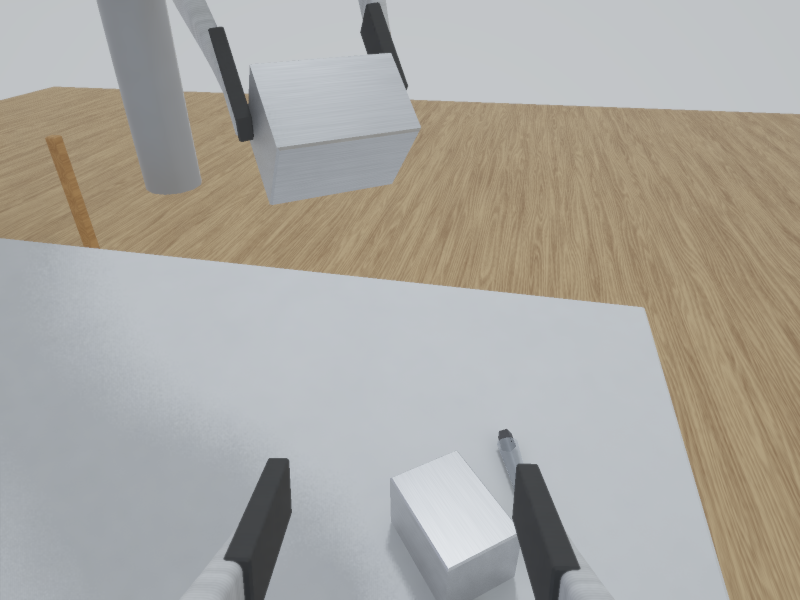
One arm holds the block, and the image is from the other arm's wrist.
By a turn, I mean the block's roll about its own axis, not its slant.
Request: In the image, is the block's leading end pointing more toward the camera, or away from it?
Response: toward
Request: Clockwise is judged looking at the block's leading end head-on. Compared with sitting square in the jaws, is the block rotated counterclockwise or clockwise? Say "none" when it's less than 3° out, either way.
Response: clockwise
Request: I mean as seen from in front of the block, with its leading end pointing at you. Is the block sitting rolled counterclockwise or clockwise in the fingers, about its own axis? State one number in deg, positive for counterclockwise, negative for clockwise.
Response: -7
